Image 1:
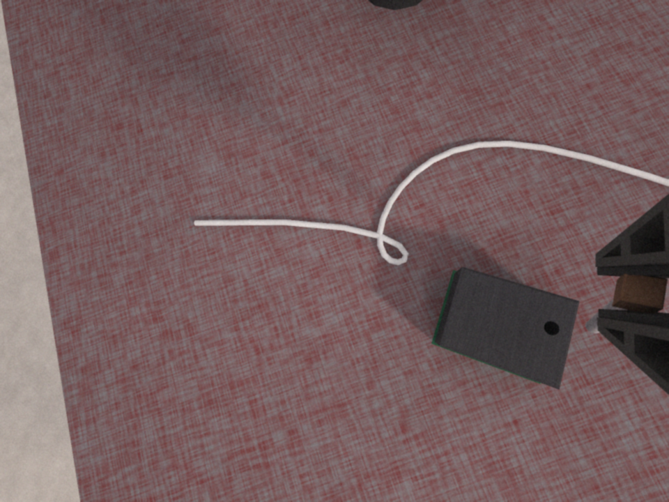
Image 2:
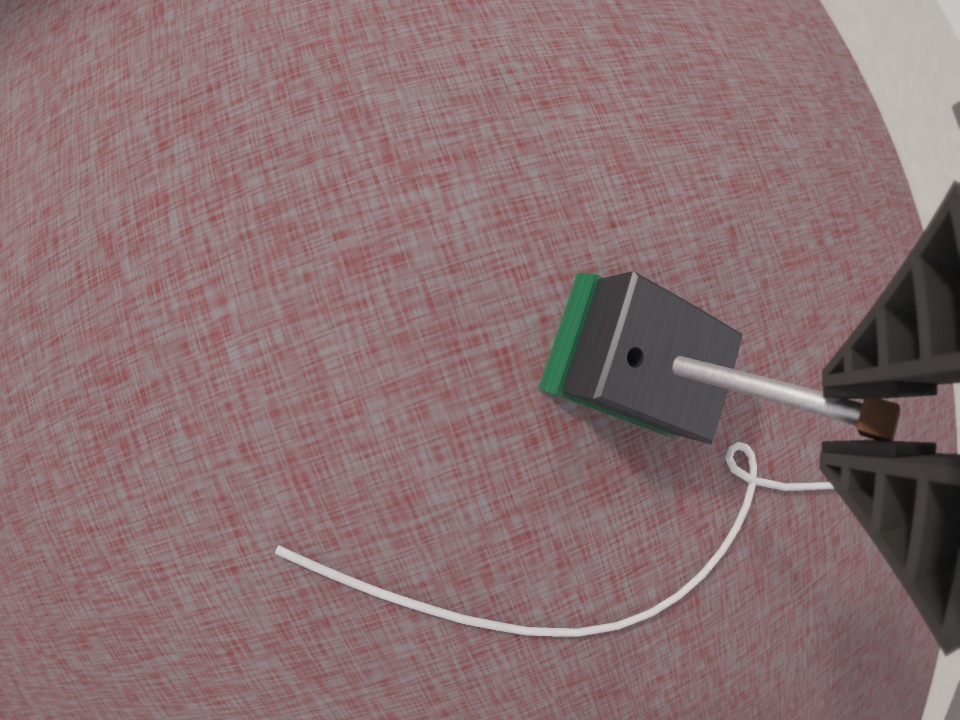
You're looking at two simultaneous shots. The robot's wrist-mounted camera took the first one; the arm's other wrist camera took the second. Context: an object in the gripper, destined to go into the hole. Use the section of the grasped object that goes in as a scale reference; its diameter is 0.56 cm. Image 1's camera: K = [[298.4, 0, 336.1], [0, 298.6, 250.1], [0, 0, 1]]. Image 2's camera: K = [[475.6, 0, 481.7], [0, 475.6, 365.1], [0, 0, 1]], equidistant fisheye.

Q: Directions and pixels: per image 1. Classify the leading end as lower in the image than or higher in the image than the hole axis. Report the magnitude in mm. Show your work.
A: Leading end at [593, 326], hole at [551, 328]
Gap along the axis ≈ 28.5 mm
Pushed straight in, it lands at [560, 325]
Its miss has a component of 3.4 px toward the top of the picture
Scale that way ≈ 1.97 px/mm
Offset = 3.4 / 1.97 = 1.7 mm
Final answer: Higher, 1.7 mm
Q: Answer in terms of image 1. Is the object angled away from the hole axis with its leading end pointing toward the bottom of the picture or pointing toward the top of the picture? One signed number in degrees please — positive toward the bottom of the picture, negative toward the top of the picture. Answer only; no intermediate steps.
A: 9
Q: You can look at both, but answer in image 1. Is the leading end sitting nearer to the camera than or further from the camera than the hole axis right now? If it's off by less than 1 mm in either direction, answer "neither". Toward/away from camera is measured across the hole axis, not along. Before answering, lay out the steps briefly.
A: Image 1: leading end at [593, 326], hole at [551, 328]
Image 2: leading end at [677, 365], hole at [635, 357]
Let g be the gap along the axis, d the offset away from image 1's camera, and s the offset downward in image 1
s ≈ -1.7 mm
In image 1 it looks 14.9 mm out along the axis: 0.39 g + 0.92 d + 0.01 s = 14.9
In image 2 it looks 12.8 mm out along the axis: 0.57 g - 0.82 d + 0.01 s = 12.8
Solving: g = 28.5 mm, d = 4.2 mm
Final answer: Further
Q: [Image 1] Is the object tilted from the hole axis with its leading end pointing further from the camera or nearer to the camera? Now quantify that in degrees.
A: Further, 18 degrees
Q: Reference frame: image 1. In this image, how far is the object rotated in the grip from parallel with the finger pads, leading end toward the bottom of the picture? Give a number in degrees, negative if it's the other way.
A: 15
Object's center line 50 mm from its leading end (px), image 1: [626, 301]
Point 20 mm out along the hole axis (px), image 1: [572, 329]
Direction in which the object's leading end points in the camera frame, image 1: [0.49, 0.35, 0.80]
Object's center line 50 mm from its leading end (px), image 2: [840, 409]
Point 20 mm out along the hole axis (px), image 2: [671, 359]
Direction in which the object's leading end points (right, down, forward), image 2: [-0.55, -0.21, 0.81]
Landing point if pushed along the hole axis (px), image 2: [625, 361]
